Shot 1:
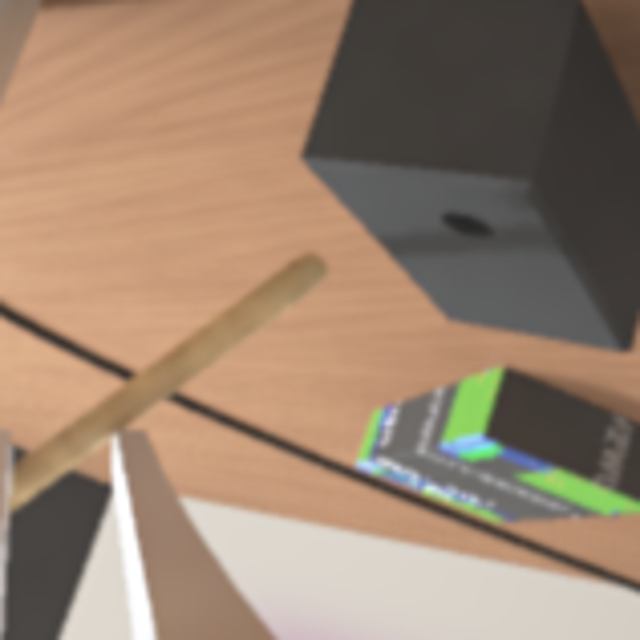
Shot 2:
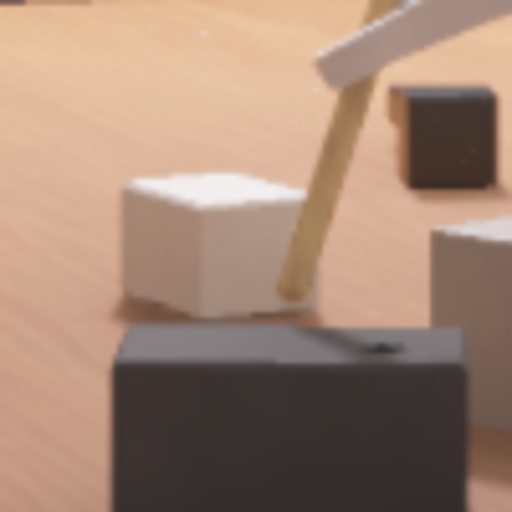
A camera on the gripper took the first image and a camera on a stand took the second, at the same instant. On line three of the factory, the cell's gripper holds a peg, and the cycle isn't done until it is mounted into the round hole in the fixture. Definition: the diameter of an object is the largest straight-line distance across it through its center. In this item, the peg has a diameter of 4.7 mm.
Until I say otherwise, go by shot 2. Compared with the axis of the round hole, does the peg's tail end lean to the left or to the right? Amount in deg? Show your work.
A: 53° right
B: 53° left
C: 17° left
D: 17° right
Tip at (288, 302)
30 mm back along its center line: (348, 115)
If it were straight, that would be at (287, 92)
The difference has a component of 60.6 px to the right
At about 7.02 px/mm, that's 60.6 / 7.02 = 8.6 mm
Its tail end leans asin(8.6 / 30) = 17° that way, so its tip points to the left
Answer: D
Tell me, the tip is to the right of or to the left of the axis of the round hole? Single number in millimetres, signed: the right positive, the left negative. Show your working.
Tip at (288, 302), round hole at (383, 348)
Gap along the axis ≈ 1.7 mm
Pushed straight in, it lands at (288, 314)
Its miss has a component of 94.7 px to the left
Scale that way ≈ 7.25 px/mm
Offset = 94.7 / 7.25 = 13.1 mm
Answer: -13.1
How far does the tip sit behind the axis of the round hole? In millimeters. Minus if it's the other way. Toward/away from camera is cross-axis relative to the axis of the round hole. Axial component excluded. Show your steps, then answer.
Shot 2: tip at (288, 302), round hole at (383, 348)
Shot 1: tip at (323, 260), round hole at (467, 225)
Let g be the gap along the axis, d the offset away from shot 2's camera, and s the offset to the right in shot 2
s ≈ -13.1 mm
In shot 2 it looks 6.4 mm out along the axis: 0.98 g + 0.19 d = 6.4
In shot 1 it looks -16.6 mm across the axis (right is positive): -0.89 d - 0.46 s = -16.6
Solving: g = 1.6 mm, d = 25.4 mm
Answer: 25.4
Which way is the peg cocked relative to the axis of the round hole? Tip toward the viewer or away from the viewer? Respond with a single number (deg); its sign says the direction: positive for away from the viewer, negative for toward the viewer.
-30
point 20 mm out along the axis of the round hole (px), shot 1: (417, 391)
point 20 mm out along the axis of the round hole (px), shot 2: (383, 201)
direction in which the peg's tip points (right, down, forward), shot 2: [-0.31, 0.88, -0.37]
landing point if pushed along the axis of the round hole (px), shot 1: (327, 248)
